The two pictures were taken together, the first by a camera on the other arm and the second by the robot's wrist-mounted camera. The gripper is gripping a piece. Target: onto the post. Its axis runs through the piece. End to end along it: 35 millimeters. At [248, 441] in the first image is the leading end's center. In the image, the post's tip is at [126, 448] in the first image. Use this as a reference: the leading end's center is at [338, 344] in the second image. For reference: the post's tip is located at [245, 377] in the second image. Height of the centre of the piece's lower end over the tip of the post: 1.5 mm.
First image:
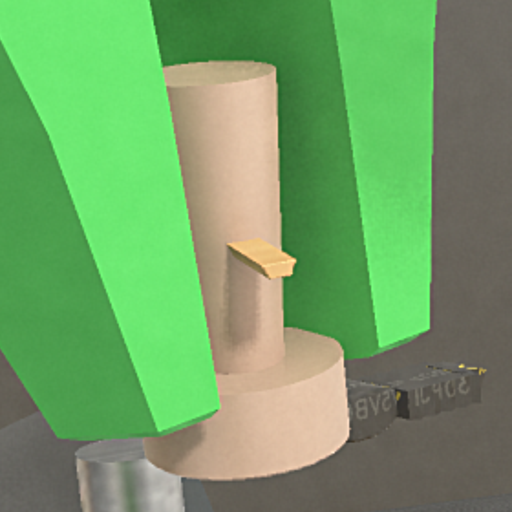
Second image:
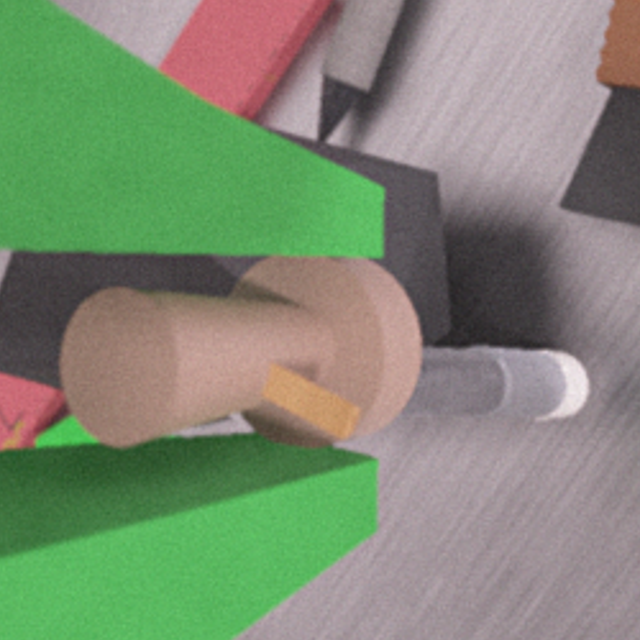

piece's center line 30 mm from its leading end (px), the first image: [212, 128]
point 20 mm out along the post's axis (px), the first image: [102, 246]
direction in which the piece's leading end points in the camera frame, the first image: [0.04, 0.93, 0.37]
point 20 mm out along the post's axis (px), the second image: [118, 375]
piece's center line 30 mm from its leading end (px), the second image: [157, 362]
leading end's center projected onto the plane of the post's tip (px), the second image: [346, 345]
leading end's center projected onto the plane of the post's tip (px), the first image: [249, 457]

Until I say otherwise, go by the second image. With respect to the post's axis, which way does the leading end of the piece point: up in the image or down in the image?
up

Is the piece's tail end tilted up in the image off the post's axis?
no

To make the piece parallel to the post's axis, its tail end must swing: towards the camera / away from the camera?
away

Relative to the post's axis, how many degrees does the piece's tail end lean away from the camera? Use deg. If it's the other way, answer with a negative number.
-5

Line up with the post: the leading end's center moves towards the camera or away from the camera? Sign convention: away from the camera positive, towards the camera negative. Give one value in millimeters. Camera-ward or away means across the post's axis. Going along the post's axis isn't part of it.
13.6

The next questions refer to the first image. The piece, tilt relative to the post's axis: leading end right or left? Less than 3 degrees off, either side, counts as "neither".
neither
